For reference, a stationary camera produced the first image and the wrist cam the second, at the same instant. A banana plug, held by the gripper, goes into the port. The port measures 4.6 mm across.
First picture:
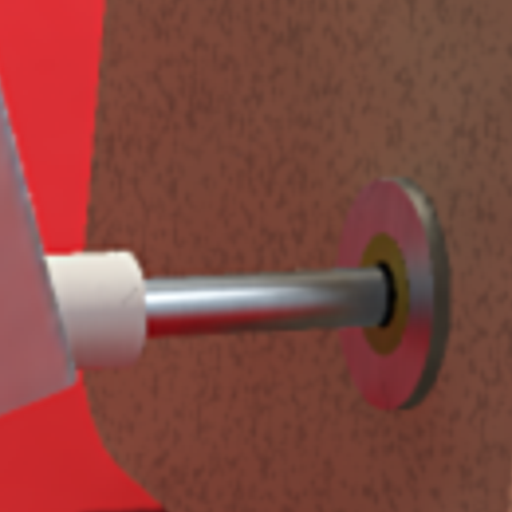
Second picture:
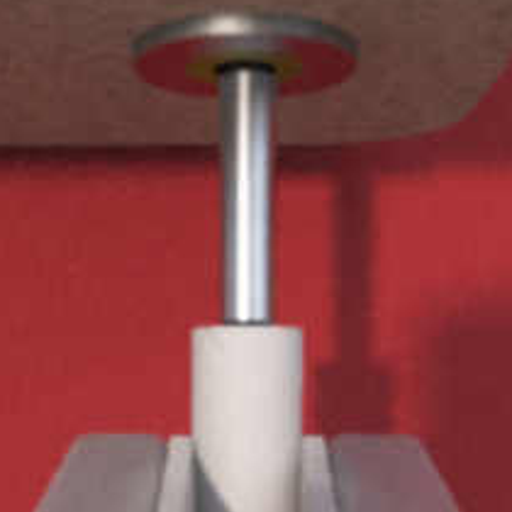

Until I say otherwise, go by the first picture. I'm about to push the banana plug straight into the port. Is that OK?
Yes. It's lined up and straight, so slide it straight in.

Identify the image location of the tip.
(382, 295)

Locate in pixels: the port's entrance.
(383, 294)

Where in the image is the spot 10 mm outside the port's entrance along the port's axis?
(241, 302)

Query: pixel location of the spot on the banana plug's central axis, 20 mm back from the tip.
(96, 311)

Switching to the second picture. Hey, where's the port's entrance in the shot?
(244, 69)

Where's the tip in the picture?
(248, 71)

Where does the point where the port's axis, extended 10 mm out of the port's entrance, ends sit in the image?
(245, 213)

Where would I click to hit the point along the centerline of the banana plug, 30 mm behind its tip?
(247, 498)

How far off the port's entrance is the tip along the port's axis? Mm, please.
0.2 mm

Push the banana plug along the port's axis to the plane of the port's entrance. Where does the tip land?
(248, 69)

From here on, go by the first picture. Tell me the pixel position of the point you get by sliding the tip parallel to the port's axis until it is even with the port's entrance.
(384, 295)

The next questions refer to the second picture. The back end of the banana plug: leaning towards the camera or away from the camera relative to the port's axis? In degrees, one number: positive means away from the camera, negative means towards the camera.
0
